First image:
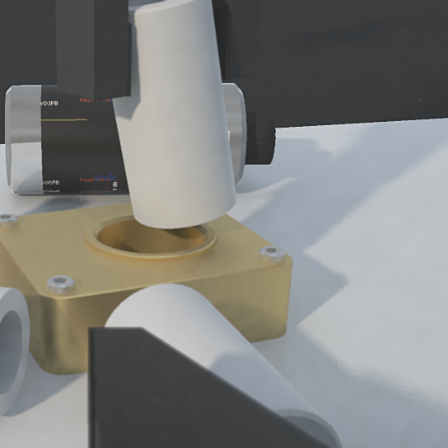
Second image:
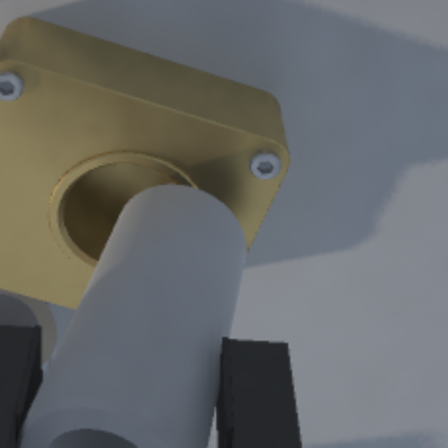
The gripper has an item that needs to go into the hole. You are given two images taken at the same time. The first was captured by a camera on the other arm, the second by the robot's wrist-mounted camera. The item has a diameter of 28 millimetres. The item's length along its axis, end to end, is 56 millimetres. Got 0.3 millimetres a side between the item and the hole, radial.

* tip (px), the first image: (184, 205)
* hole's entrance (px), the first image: (150, 232)
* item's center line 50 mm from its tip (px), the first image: (155, 19)
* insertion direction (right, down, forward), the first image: [0.01, 0.91, 0.42]
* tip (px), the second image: (180, 241)
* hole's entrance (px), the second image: (127, 220)
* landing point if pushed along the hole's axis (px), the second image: (181, 224)
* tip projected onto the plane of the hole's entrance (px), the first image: (184, 224)

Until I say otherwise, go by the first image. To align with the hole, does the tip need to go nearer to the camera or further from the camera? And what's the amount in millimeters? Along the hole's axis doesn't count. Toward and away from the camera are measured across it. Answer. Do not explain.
nearer, 7.5 mm

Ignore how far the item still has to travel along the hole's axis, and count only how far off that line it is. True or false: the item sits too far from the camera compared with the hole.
True

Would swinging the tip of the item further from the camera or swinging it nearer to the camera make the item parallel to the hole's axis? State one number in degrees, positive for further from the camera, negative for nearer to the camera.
-5

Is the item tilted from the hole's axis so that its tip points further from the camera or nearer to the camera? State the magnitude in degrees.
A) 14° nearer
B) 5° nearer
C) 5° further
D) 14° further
C

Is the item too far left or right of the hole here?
right

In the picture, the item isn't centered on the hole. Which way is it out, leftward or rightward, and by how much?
Rightward, 8.9 mm

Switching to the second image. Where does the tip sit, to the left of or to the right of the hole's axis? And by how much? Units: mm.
right, 11.7 mm

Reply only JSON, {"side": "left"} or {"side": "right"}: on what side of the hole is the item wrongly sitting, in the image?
{"side": "right"}
